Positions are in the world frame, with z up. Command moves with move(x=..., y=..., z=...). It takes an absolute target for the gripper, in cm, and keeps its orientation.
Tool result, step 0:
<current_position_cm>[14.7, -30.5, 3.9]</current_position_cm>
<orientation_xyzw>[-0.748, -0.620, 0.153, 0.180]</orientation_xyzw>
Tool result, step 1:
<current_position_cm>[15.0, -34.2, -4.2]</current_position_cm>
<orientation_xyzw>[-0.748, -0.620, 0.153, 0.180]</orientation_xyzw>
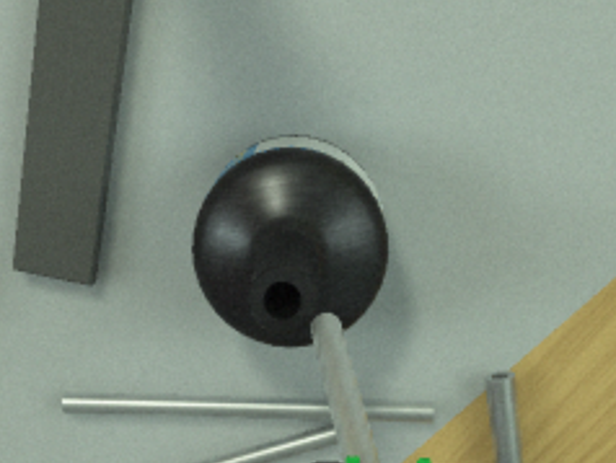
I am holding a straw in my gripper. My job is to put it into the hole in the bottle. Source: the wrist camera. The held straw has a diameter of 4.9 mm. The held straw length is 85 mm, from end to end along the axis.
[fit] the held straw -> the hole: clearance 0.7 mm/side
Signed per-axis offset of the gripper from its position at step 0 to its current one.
[0.3, -3.7, -8.1]
